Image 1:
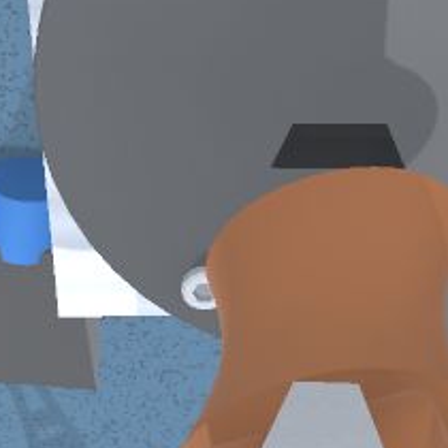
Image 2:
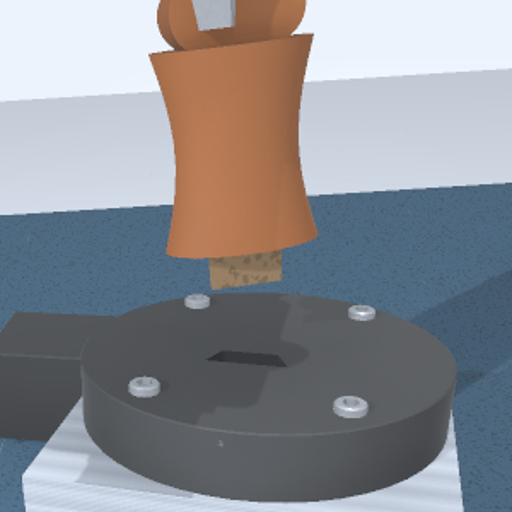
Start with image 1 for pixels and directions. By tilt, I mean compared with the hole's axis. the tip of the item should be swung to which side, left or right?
left
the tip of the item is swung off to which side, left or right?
right
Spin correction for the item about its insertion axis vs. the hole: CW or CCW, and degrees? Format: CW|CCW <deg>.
CW 23
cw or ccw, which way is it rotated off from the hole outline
ccw
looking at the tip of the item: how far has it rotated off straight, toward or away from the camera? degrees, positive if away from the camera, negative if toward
+2°
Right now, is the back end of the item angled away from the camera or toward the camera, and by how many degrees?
Toward the camera, 2 degrees
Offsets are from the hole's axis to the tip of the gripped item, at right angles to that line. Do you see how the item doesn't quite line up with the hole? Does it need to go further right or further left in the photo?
It needs to go further right.
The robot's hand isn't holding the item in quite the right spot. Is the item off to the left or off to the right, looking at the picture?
It's off to the left.
